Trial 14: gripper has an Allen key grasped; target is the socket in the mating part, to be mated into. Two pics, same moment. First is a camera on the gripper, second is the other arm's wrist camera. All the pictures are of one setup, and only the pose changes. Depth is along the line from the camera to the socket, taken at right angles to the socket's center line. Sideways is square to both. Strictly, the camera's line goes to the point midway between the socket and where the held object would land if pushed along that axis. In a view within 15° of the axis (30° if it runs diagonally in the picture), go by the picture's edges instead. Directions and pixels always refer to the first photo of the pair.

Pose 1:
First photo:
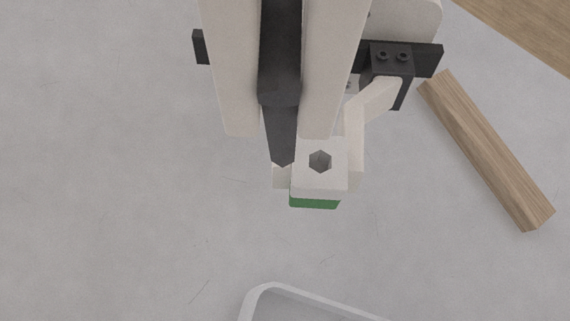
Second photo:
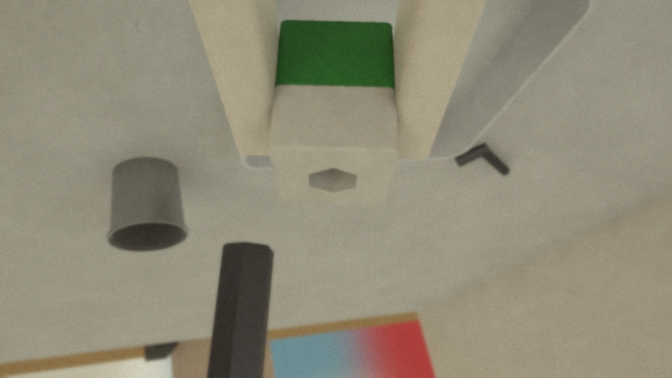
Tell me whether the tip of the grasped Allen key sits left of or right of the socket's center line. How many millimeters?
left, 12 mm
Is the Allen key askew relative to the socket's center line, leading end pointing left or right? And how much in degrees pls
right, 1°
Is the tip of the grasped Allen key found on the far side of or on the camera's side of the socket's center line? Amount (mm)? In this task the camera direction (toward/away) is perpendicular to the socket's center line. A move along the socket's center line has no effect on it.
camera's side, 4 mm
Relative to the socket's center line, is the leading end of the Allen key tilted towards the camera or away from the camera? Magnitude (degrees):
away, 9°
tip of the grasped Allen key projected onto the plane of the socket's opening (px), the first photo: [282, 166]
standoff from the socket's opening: 10 mm

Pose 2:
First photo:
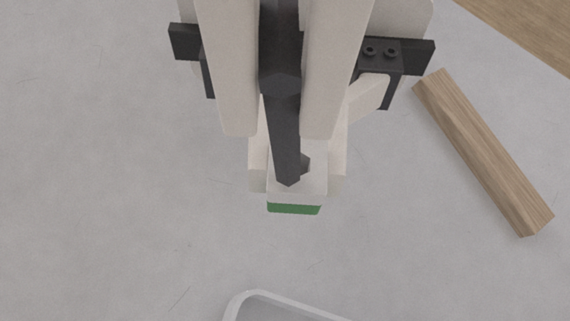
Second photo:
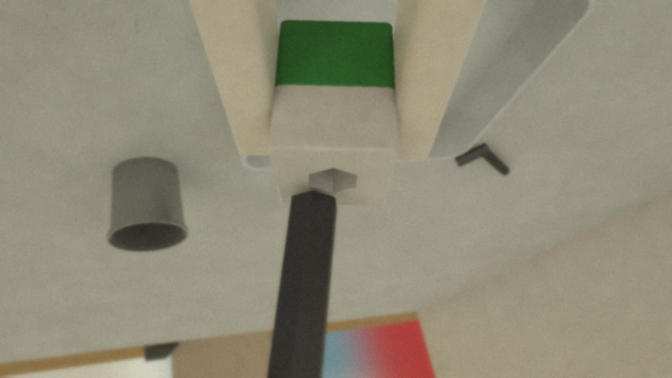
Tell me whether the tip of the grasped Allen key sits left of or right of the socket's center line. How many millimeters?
left, 2 mm
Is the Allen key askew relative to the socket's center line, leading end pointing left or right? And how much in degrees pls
right, 4°
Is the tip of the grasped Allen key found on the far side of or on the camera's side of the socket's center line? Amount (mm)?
camera's side, 4 mm
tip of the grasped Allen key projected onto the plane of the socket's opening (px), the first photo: [288, 176]
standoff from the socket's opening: 1 mm

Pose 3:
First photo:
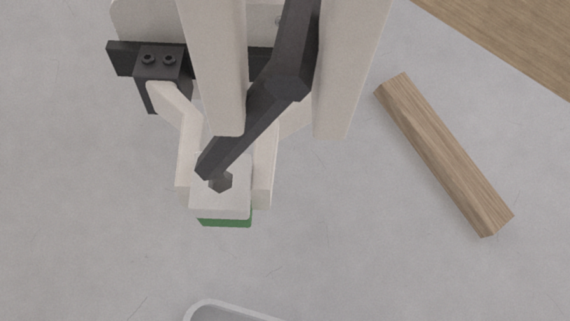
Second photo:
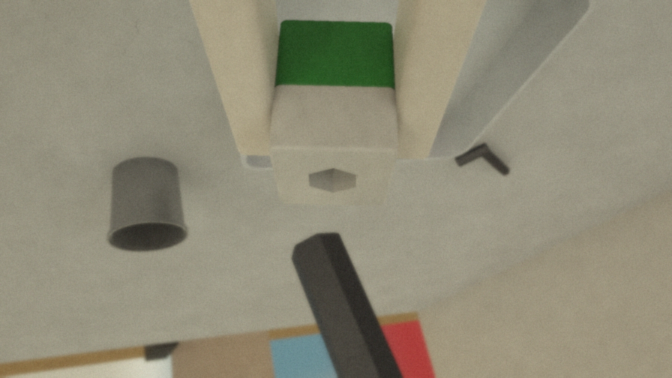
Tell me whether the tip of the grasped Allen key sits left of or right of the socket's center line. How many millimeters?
left, 2 mm
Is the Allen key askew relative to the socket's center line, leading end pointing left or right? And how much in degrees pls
left, 22°
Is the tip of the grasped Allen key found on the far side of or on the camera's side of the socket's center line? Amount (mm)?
far side, 1 mm
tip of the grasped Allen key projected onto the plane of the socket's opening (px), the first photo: [212, 180]
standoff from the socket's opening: 10 mm

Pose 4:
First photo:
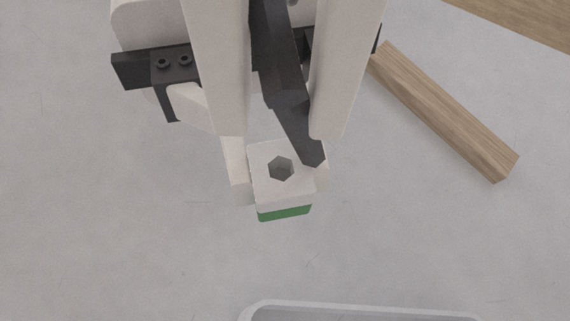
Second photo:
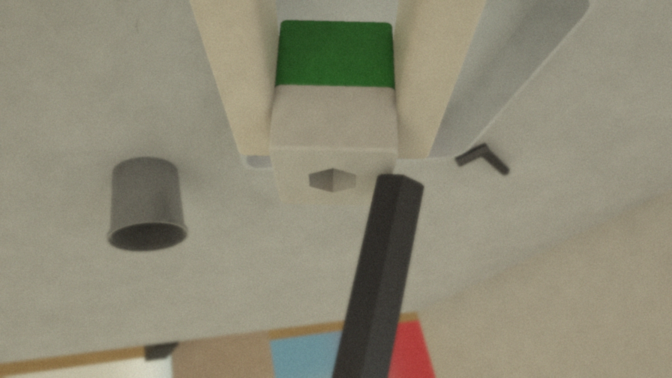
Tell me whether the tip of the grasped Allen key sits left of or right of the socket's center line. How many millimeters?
right, 9 mm
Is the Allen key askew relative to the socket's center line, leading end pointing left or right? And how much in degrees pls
right, 10°
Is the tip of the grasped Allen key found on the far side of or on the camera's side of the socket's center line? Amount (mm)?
far side, 5 mm
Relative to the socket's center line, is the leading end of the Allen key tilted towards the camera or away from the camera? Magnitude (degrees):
away, 10°
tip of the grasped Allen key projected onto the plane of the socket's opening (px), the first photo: [312, 157]
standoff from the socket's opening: 1 mm

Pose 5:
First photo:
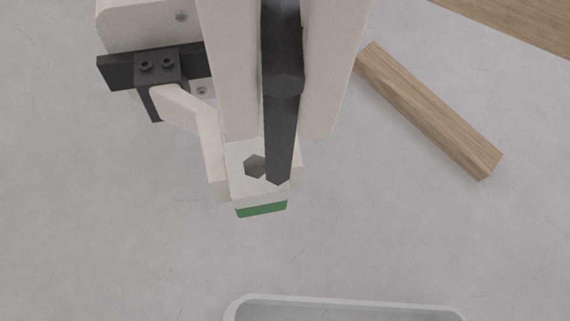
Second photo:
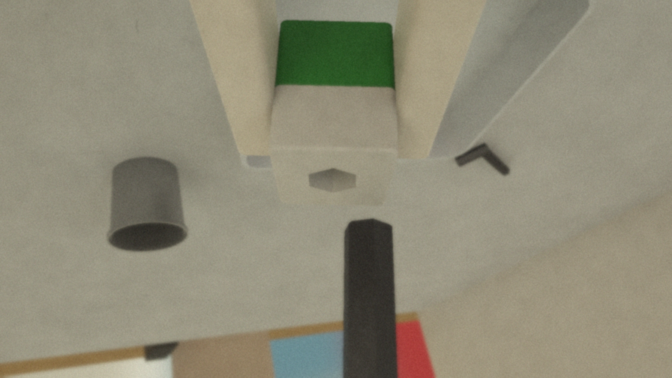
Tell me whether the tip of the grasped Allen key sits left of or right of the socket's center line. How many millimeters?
right, 7 mm
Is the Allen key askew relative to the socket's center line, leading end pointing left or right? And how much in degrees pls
0°
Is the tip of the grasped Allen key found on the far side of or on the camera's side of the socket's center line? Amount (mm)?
camera's side, 5 mm
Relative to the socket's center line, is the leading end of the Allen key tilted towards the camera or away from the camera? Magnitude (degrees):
0°
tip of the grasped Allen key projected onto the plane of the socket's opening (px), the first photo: [277, 179]
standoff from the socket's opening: 5 mm

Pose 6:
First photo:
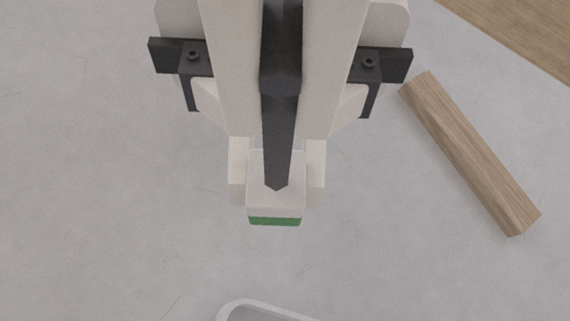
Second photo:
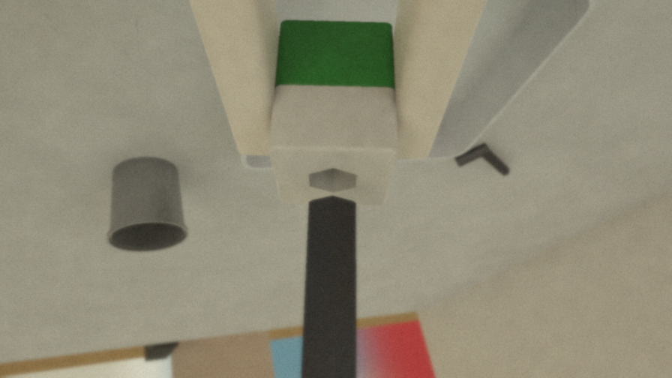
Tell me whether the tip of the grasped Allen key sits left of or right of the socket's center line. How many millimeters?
0 mm
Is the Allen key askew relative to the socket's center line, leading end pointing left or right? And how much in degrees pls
0°
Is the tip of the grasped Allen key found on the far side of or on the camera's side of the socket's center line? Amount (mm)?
0 mm
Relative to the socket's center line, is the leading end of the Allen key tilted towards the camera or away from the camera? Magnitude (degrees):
0°
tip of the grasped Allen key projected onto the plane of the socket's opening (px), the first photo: [276, 178]
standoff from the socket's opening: 4 mm
